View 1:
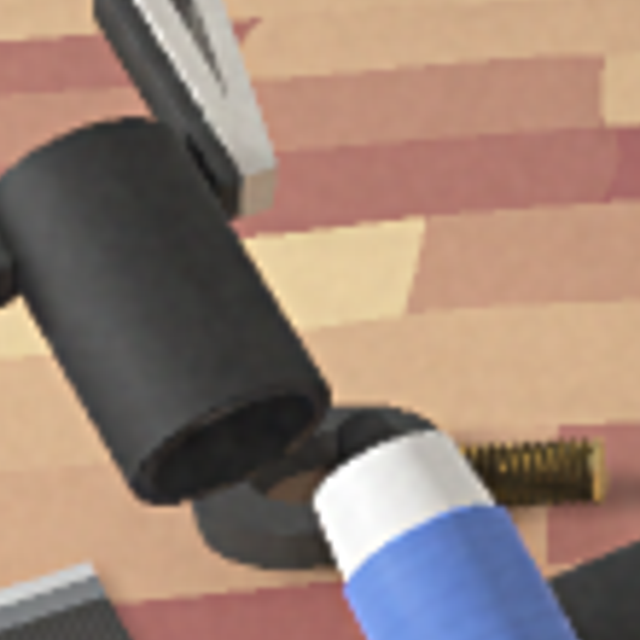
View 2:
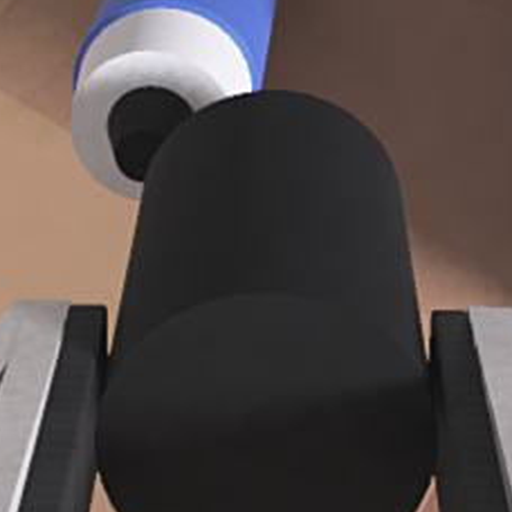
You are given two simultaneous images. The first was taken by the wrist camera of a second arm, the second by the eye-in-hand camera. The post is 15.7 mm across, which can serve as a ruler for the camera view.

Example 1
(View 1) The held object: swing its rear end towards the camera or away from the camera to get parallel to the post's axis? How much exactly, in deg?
away, 1°
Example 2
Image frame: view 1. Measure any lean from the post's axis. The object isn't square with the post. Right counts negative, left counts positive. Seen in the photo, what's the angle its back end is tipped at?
3°
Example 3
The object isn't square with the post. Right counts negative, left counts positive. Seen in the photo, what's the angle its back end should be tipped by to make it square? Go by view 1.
-3°
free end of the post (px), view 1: (356, 422)
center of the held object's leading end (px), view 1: (235, 445)
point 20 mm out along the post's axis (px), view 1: (267, 254)
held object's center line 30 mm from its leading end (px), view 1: (90, 198)
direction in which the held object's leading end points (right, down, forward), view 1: [0.54, 0.81, -0.22]
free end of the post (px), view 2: (143, 156)
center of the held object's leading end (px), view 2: (272, 209)
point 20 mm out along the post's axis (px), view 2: (104, 277)
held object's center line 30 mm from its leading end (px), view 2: (267, 428)
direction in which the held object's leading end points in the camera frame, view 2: [-0.02, -0.30, 0.95]
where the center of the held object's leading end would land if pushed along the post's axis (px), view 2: (274, 191)
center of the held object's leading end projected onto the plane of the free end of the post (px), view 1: (250, 474)
